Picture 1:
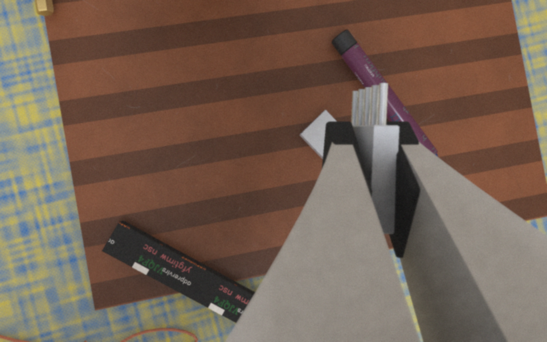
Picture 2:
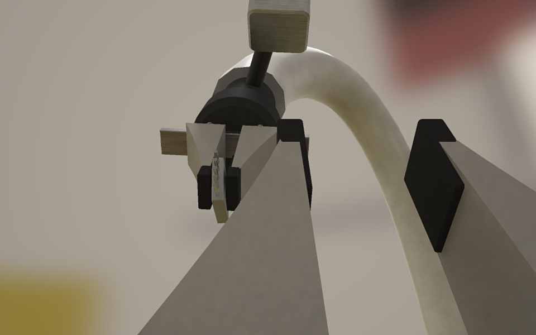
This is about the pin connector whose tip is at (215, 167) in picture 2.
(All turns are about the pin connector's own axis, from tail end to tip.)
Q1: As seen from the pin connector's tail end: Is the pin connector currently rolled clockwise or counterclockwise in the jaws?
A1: clockwise
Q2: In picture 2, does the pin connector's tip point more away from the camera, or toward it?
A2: toward
